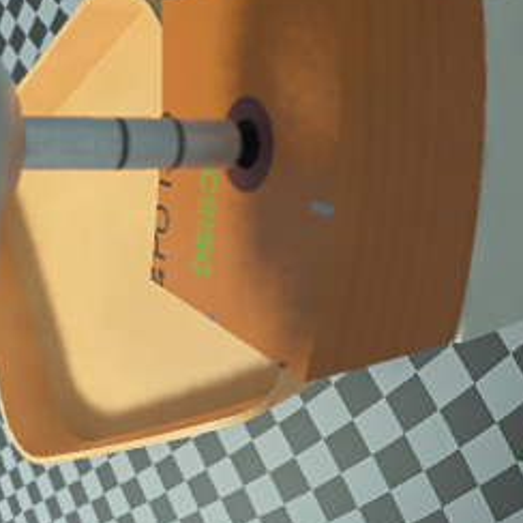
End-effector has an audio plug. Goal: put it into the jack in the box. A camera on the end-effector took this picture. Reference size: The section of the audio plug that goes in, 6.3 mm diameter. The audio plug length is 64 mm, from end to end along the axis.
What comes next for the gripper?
It's lined up and straight, so guide it straight in.
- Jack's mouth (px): (245, 144)
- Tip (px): (232, 143)
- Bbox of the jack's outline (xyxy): [232, 118, 260, 170]
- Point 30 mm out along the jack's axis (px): (29, 142)
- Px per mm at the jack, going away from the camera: 4.2
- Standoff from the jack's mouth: 2 mm
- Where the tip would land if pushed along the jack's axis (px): (245, 143)
